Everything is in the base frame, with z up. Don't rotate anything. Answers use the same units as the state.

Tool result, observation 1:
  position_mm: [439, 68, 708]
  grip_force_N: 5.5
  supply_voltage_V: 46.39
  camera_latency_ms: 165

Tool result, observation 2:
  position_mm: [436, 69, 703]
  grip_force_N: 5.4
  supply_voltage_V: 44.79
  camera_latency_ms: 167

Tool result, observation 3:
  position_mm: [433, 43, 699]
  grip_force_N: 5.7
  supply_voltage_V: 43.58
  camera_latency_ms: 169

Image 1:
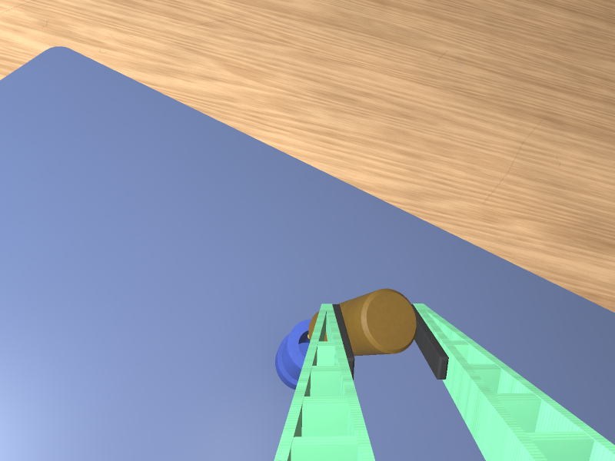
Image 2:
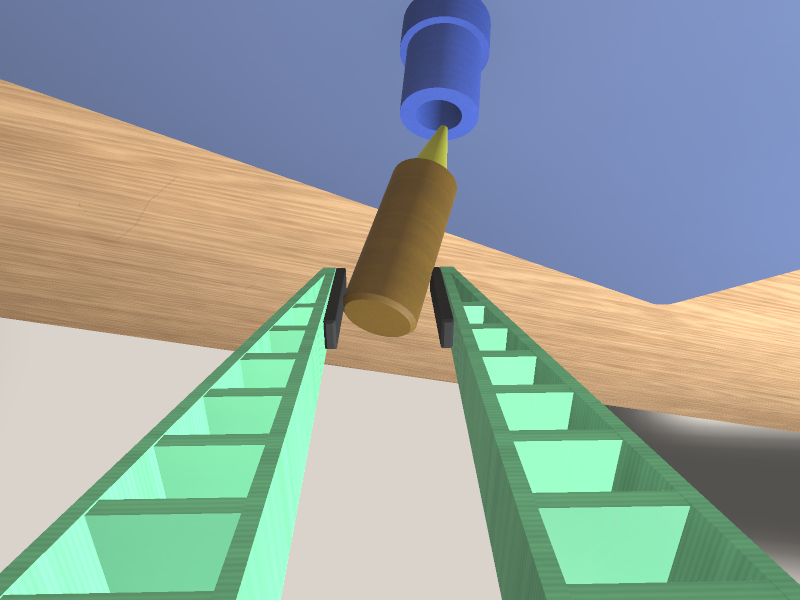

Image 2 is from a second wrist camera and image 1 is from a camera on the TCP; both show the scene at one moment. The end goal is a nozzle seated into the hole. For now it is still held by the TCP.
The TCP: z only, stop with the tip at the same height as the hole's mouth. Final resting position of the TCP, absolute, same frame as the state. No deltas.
[433, 43, 697]
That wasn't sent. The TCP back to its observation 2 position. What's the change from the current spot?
[3, 26, 4]
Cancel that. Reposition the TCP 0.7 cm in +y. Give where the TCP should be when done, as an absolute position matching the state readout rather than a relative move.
[433, 50, 699]
